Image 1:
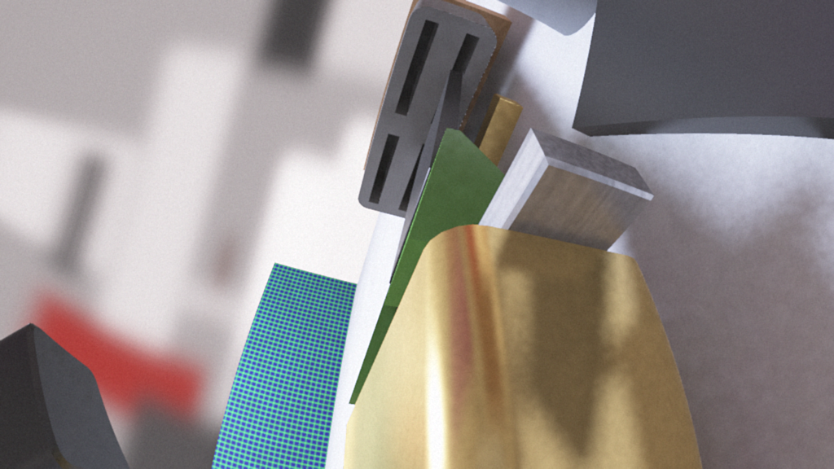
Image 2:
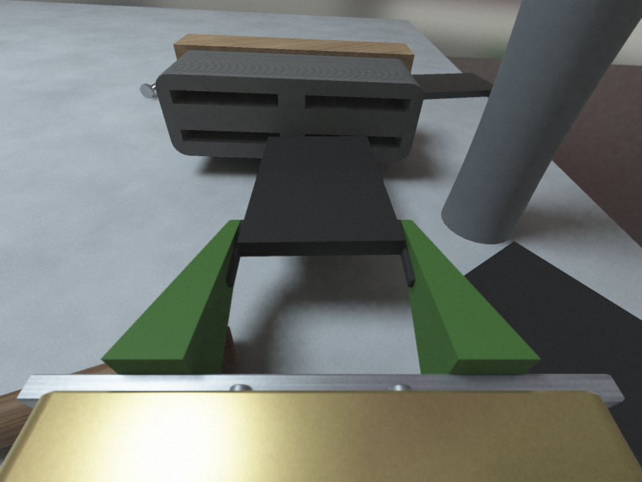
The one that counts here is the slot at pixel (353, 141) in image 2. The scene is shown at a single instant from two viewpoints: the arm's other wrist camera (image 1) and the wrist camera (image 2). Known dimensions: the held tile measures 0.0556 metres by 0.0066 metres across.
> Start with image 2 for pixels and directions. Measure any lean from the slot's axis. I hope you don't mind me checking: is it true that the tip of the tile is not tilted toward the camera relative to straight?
Yes
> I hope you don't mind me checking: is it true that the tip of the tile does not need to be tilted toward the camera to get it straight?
No
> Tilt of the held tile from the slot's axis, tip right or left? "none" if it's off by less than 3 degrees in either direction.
none
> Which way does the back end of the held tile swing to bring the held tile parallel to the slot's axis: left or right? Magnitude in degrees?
Left, 1 degree
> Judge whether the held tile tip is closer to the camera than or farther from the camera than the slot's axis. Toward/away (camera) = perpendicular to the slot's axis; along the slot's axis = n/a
Closer
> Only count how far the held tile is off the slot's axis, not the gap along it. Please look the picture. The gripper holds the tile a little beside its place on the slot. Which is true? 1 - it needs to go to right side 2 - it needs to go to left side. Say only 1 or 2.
1
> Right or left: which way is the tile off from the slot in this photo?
It's off to the left.
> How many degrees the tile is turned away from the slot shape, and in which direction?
2° counterclockwise
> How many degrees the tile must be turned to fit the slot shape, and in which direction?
2° clockwise
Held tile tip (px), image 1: (440, 116)
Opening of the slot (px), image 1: (453, 82)
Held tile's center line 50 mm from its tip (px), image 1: (430, 163)
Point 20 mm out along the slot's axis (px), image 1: (455, 96)
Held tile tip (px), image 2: (317, 142)
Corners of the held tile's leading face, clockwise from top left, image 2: (268, 136), (366, 135), (365, 147), (269, 148)
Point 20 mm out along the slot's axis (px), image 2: (356, 158)
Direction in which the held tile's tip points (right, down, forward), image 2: [-0.02, -0.62, 0.78]
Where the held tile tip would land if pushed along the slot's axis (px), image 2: (317, 139)
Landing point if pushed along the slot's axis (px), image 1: (440, 114)
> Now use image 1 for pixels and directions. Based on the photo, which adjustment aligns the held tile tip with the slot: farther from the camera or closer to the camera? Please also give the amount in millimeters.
Closer, 19 mm
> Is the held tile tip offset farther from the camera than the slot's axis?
Yes
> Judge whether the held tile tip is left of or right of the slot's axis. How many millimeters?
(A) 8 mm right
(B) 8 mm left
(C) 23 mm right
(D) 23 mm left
B
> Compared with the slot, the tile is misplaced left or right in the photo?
Left
